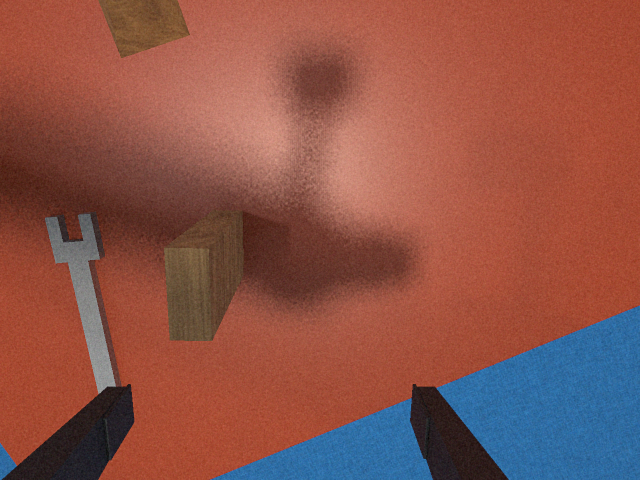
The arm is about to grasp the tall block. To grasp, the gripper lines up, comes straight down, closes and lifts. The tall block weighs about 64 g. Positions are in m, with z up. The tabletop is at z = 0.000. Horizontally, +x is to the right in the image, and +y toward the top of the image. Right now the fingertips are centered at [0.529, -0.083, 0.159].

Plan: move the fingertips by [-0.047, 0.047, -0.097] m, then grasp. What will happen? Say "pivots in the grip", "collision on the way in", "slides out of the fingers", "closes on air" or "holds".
holds

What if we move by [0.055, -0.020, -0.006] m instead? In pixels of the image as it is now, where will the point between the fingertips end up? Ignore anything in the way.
[410, 434]

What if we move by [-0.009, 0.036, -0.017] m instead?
[251, 297]

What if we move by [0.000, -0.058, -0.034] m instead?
[281, 464]

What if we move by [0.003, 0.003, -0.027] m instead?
[284, 360]
